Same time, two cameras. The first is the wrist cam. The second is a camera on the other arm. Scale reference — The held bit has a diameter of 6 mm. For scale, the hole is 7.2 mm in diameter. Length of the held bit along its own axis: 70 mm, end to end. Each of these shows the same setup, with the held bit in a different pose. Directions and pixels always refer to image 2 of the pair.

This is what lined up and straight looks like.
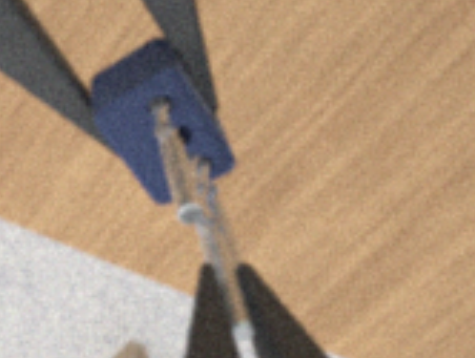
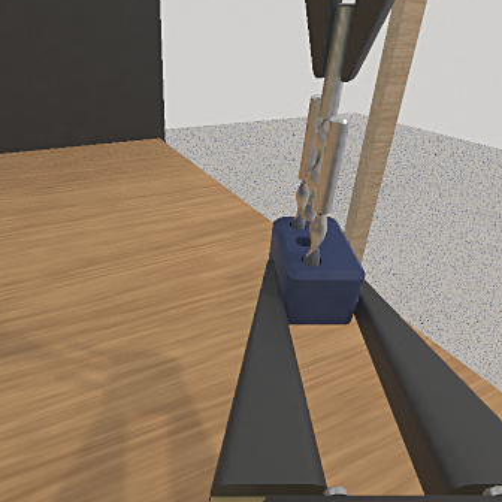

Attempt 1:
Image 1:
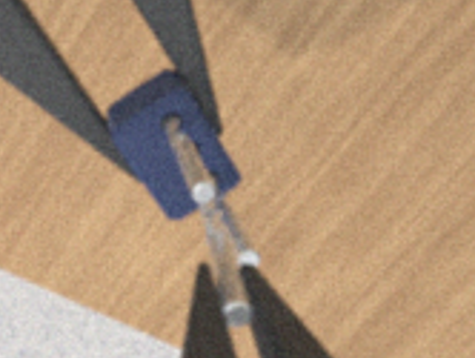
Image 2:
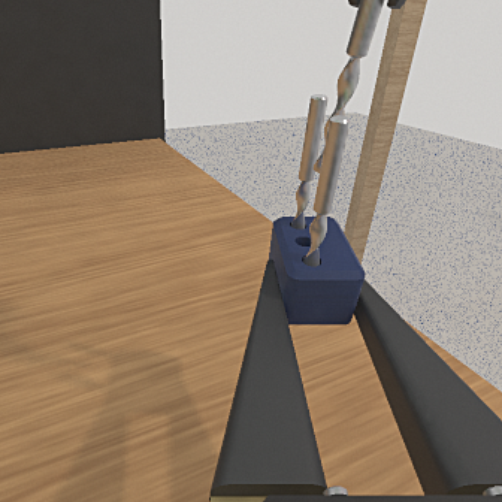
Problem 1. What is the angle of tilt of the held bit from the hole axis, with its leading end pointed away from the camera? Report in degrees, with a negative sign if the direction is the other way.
6
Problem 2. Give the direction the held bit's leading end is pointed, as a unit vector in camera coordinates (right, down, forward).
[-0.05, 0.74, 0.67]

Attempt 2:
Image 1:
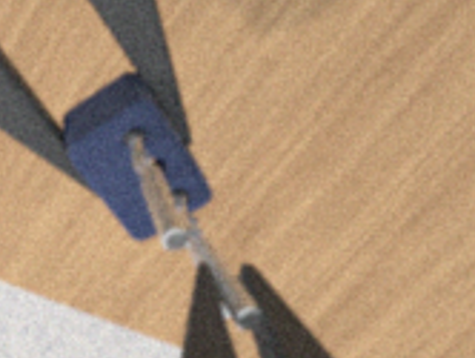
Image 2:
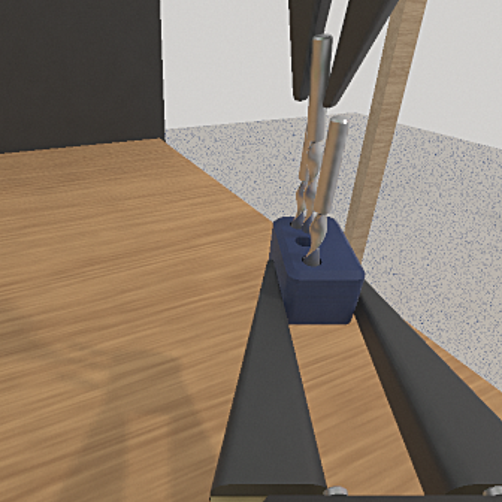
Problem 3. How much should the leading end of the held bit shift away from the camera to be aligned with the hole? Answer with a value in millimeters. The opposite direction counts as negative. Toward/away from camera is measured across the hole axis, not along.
-3.1
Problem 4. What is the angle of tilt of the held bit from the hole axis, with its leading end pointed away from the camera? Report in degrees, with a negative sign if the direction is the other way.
4
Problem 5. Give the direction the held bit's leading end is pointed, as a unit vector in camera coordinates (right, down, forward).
[0.11, 0.79, 0.60]

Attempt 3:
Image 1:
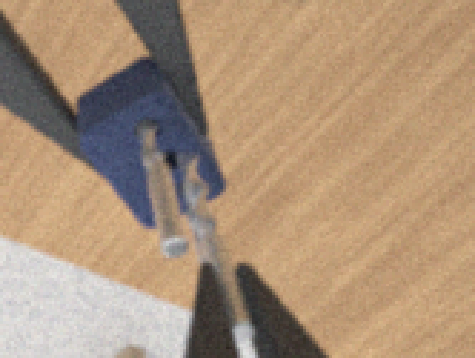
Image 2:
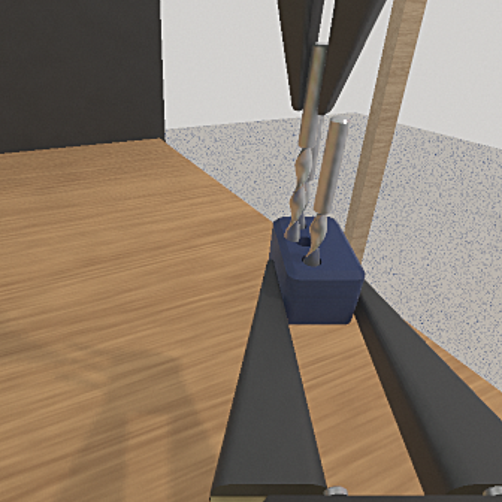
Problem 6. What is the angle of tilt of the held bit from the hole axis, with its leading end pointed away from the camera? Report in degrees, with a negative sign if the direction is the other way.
0
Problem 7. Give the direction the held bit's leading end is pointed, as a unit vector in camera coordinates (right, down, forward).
[0.00, 0.82, 0.57]

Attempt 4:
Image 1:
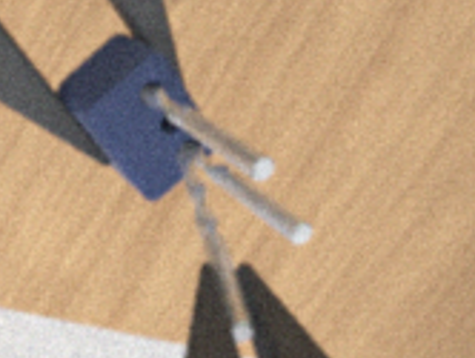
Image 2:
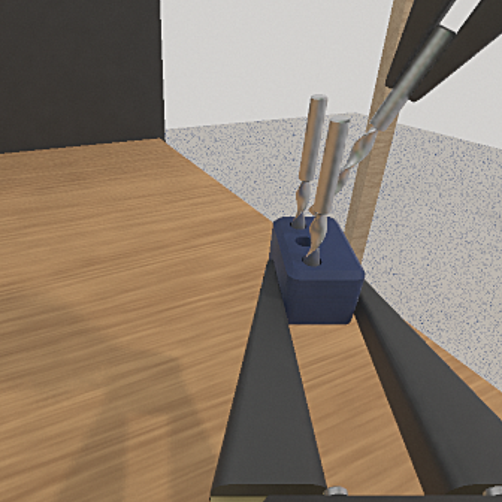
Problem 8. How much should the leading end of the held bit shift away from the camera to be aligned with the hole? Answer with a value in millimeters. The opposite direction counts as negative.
-6.1
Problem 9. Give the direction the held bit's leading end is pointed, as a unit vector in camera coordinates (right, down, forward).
[-0.36, 0.70, 0.62]
